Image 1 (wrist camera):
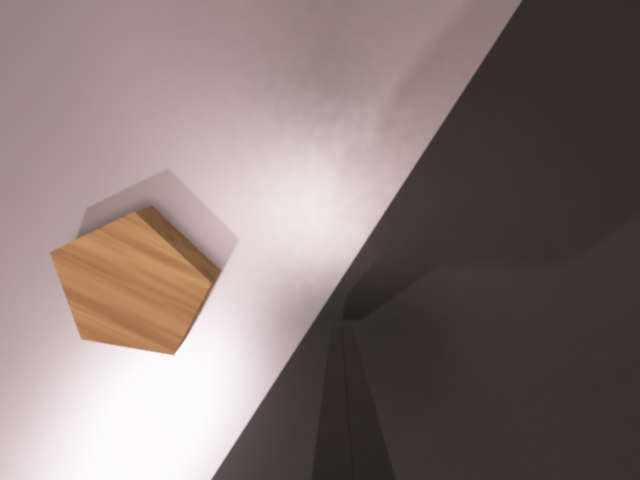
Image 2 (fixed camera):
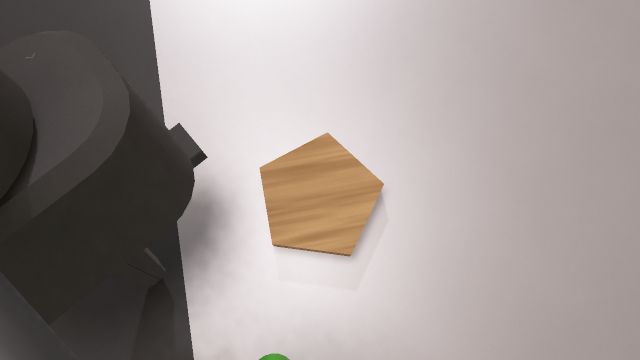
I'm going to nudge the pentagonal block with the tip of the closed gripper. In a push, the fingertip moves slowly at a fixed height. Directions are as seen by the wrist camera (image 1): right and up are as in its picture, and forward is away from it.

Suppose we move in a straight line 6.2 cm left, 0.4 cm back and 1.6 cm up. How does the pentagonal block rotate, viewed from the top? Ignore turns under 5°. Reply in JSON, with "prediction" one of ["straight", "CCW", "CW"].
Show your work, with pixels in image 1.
The push goes from (341, 333) to (183, 295).
In image 1, it goes mostly left.
The center of mass is at (139, 284).
The push's line passes through the center of mass.
Pushing left, through the center of mass, slides it with almost no turn.
Answer: {"prediction": "straight"}
